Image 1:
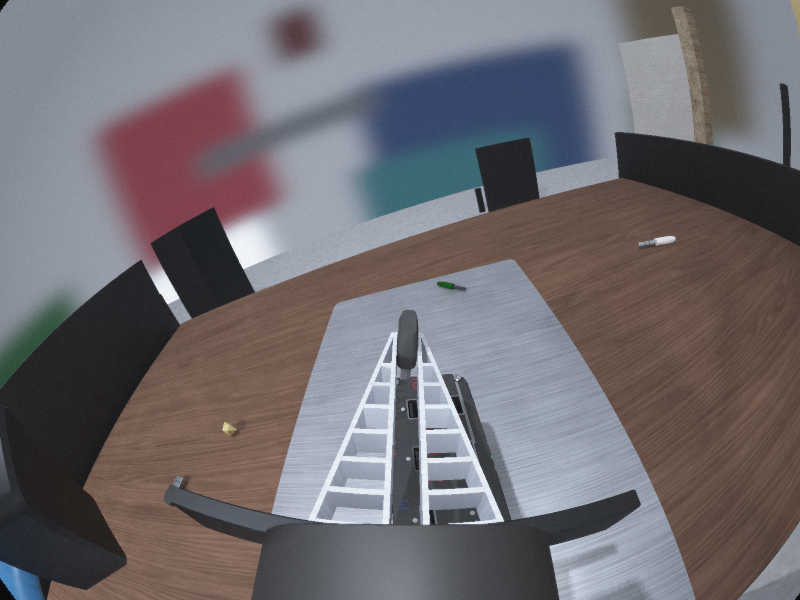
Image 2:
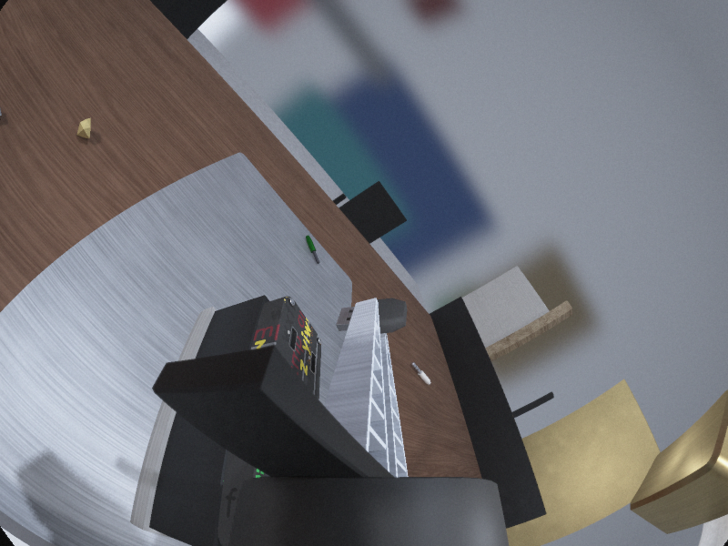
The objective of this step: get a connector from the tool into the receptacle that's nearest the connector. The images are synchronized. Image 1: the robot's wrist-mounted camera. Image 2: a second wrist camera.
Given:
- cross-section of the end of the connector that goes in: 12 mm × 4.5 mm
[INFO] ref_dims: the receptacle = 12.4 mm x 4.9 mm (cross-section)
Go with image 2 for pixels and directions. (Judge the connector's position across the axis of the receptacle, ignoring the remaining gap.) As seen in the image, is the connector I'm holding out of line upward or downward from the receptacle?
upward
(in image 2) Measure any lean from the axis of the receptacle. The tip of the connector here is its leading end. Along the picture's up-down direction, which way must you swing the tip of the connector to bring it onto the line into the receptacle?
Downward
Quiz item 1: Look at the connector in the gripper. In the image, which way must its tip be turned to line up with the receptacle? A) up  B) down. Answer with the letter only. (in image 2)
B
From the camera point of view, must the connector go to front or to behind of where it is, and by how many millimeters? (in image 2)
To behind, 2.2 mm
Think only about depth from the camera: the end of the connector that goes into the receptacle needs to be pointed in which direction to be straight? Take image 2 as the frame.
Toward the camera
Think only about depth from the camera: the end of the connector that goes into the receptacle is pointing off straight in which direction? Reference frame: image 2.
Away from the camera
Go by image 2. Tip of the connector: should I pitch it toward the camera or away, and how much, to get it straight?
Toward, 7°
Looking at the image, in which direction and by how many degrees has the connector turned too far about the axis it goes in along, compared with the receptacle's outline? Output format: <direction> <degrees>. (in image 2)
clockwise 5
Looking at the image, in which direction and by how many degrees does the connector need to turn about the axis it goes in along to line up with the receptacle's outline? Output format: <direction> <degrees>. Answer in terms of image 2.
counterclockwise 5
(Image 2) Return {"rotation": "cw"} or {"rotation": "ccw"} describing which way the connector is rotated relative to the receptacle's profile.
{"rotation": "cw"}
